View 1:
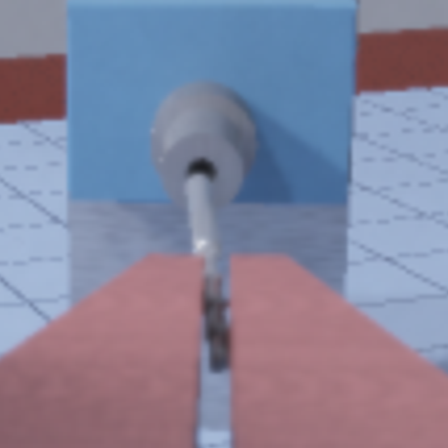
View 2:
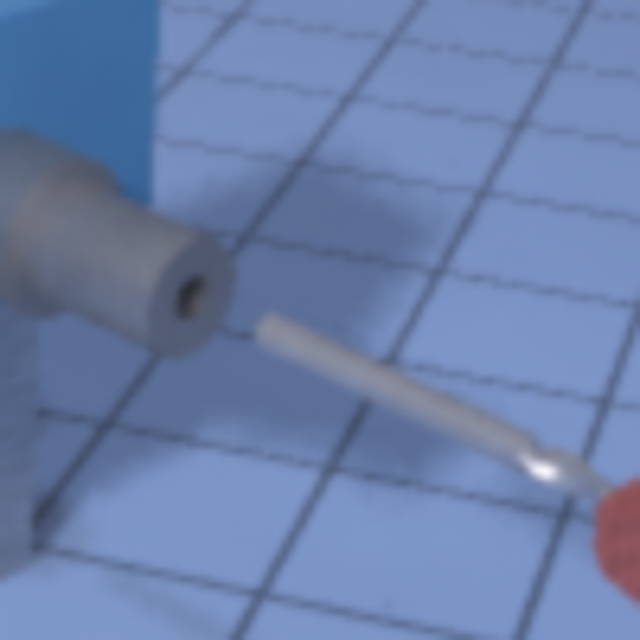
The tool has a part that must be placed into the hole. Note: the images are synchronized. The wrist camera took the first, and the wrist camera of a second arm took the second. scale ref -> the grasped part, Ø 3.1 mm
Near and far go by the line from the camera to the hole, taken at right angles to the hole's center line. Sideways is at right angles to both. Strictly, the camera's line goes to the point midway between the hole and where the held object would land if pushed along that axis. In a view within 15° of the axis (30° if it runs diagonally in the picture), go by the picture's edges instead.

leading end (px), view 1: (198, 185)
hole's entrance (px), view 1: (201, 173)
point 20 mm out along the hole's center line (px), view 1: (199, 213)
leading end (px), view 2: (265, 329)
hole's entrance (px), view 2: (192, 298)
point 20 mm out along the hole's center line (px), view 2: (373, 383)
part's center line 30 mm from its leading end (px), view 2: (572, 474)
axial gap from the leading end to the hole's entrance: 8.5 mm
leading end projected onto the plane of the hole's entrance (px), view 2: (190, 294)
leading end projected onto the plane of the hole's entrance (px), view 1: (199, 169)
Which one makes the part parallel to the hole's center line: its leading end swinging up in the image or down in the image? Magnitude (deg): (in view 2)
0°
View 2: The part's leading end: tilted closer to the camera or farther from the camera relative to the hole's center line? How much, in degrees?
closer, 4°
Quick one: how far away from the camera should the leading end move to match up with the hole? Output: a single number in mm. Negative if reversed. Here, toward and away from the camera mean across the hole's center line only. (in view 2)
+0.5
